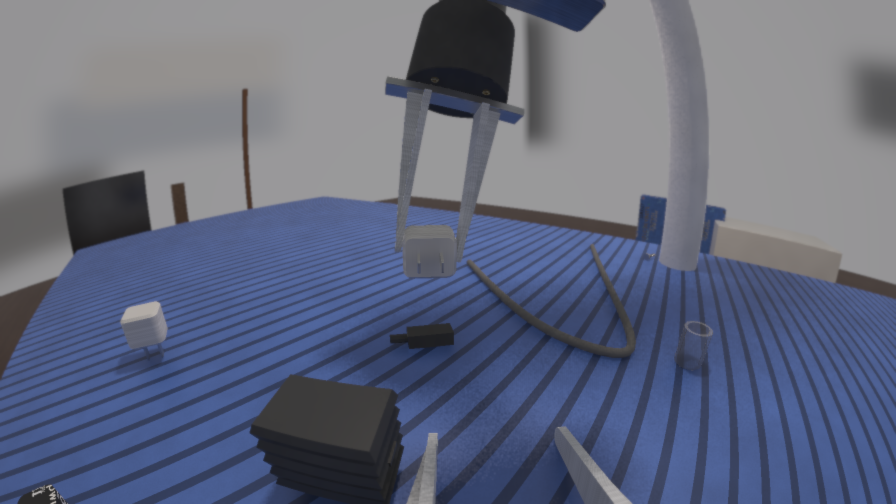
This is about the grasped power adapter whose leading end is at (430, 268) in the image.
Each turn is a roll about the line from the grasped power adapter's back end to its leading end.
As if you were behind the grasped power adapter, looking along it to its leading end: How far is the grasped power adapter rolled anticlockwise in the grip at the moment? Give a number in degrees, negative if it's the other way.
-12.3
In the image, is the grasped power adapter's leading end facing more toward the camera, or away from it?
toward
